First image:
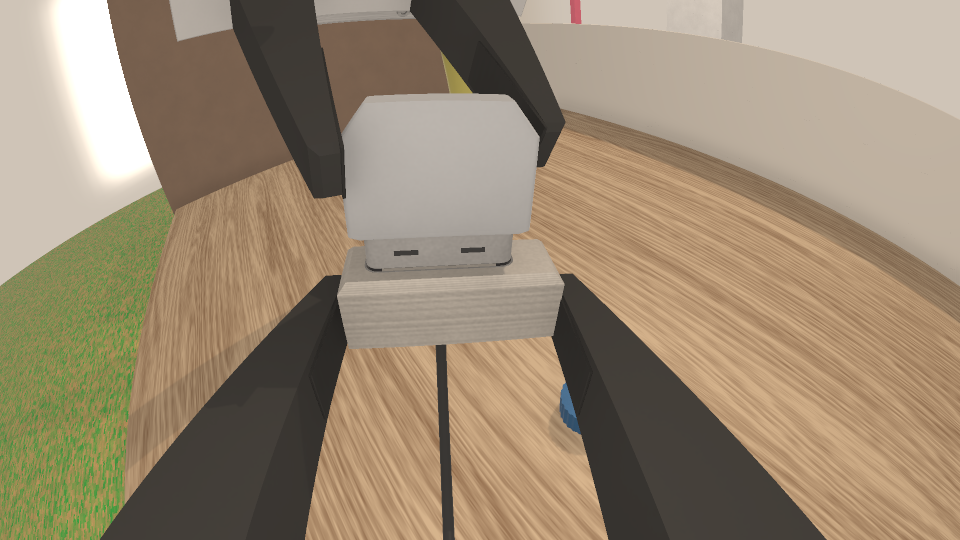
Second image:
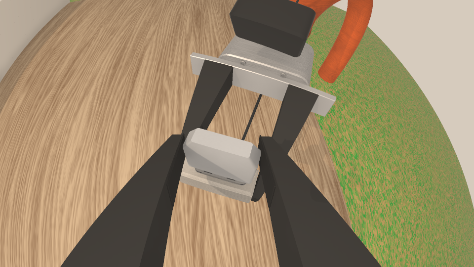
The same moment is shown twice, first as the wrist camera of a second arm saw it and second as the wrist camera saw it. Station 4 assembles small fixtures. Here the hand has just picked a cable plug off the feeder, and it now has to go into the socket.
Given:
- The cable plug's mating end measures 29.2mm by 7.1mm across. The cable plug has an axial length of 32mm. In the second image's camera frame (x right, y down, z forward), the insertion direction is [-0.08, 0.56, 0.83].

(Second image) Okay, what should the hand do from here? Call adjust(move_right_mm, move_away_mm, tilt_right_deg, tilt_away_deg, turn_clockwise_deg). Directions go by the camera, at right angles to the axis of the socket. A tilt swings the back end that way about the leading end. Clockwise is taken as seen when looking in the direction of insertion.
adjust(0.0, 0.0, 0, 0, 0)
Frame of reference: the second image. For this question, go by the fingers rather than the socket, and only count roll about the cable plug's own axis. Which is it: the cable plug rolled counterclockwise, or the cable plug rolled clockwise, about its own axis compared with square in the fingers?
Clockwise
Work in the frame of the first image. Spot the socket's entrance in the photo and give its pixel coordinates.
(438, 258)
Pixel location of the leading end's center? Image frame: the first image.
(438, 256)
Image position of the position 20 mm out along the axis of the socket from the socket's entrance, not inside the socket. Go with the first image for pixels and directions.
(438, 164)
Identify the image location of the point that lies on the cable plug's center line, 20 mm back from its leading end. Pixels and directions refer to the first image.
(438, 162)
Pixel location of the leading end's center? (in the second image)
(221, 172)
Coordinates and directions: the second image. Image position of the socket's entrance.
(221, 172)
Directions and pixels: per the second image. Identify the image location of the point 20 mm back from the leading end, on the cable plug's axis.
(221, 155)
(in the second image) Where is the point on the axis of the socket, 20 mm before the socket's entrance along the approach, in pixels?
(221, 156)
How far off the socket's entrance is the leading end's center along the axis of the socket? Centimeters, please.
0.0 cm
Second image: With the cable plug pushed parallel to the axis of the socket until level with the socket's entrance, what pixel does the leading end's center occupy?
(221, 172)
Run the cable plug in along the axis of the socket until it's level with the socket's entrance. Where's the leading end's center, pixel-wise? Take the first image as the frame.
(438, 258)
